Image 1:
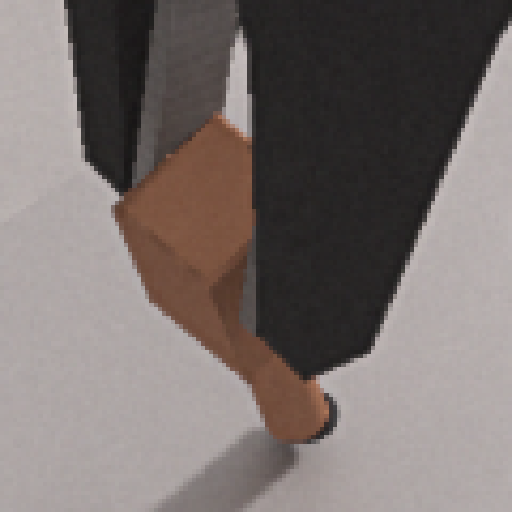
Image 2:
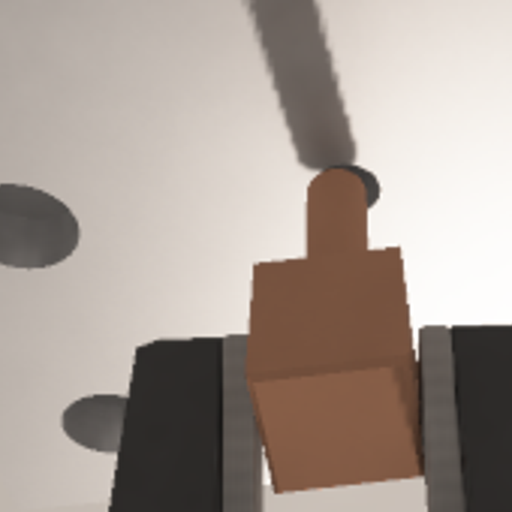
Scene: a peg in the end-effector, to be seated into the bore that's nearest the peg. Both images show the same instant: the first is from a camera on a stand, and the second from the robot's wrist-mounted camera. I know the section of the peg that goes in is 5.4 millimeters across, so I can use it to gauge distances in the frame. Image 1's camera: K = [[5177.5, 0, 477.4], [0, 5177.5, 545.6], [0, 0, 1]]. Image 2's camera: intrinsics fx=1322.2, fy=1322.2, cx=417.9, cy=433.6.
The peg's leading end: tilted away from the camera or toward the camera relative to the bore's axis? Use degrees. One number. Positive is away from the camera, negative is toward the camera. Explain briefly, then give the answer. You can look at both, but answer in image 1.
Leading end at [295, 414]
30 mm back along its center line: [220, 218]
If it were straight, that would be at [287, 170]
The difference has a component of 39.4 px toward the camera
At about 9.63 px/mm, that's 39.4 / 9.63 = 4.1 mm
Its back end leans asin(4.1 / 30) = 8° that way, so its leading end points away from the camera
Final answer: 8
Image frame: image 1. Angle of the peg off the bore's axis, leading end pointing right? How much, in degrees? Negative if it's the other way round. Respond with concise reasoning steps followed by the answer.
Leading end at [295, 414]
30 mm back along its center line: [220, 218]
If it were straight, that would be at [287, 170]
The difference has a component of 68.3 px left
At about 12.87 px/mm, that's 68.3 / 12.87 = 5.3 mm
Its back end leans asin(5.3 / 30) = 10° that way, so its leading end points right
Final answer: 10
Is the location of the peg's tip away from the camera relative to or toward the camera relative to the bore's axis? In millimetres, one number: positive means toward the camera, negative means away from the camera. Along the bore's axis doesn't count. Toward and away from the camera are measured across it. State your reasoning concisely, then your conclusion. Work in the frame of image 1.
Image 1: leading end at [295, 414], bore at [300, 414]
Image 2: leading end at [336, 195], bore at [345, 190]
Let g be the gap along the axis, d the offset away from image 1's camera, and s the offset to the right in image 1
s ≈ -0.4 mm
In image 1 it looks 0.1 mm out along the axis: 0.63 g + 0.77 d = 0.1
In image 2 it looks -0.9 mm across the axis (right is positive): 0.82 d - 0.57 s = -0.9
Solving: g = 1.8 mm, d = -1.4 mm
Final answer: 1.4
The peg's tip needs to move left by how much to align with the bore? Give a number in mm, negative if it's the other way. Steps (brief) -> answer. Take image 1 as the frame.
Leading end at [295, 414], bore at [300, 414]
Gap along the axis ≈ 1.7 mm
Pushed straight in, it lands at [296, 427]
Its miss has a component of 4.9 px left
Scale that way ≈ 12.07 px/mm
Offset = 4.9 / 12.07 = 0.4 mm
Final answer: -0.4
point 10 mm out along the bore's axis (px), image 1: [298, 337]
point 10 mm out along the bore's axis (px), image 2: [349, 269]
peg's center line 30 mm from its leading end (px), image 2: [338, 402]
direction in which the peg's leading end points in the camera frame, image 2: [-0.05, -0.65, 0.76]
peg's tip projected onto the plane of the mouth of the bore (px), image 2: [336, 182]
